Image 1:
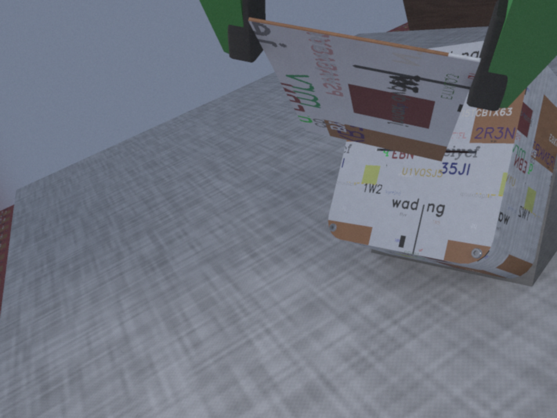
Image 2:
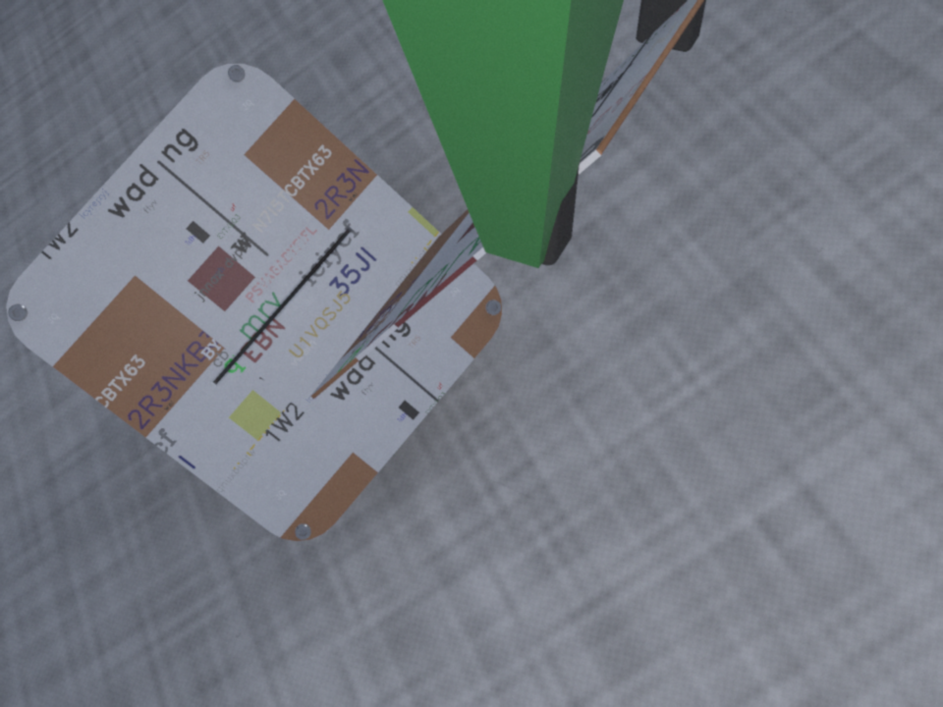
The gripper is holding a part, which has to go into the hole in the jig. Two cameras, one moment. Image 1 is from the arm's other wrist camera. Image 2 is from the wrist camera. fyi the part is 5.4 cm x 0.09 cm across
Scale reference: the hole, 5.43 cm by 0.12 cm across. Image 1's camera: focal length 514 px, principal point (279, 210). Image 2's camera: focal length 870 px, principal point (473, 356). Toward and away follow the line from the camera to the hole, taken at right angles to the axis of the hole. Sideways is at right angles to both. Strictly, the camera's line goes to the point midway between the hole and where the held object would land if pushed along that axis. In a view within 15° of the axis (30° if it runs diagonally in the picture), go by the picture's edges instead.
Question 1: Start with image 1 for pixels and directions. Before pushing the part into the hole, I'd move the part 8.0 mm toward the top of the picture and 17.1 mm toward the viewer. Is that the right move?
No. That move goes the wrong way. Tilt the part's rear end 14 degrees toward the bottom of the picture and 31 degrees away from the viewer, pivoting on its tip. Shift the part 8.0 mm toward the top of the picture and 17.1 mm away from the viewer. Then guide it straight in.
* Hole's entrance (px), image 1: (422, 150)
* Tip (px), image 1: (371, 144)
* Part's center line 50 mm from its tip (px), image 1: (365, 96)
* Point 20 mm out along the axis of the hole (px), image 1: (398, 137)
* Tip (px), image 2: (381, 311)
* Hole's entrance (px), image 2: (282, 305)
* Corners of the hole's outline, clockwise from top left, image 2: (345, 230), (348, 233), (218, 382), (215, 379)
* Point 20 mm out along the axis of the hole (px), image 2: (285, 308)
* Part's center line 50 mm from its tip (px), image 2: (516, 188)
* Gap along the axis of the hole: 52.9 mm
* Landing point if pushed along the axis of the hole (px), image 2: (354, 303)
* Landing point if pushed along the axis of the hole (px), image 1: (439, 180)
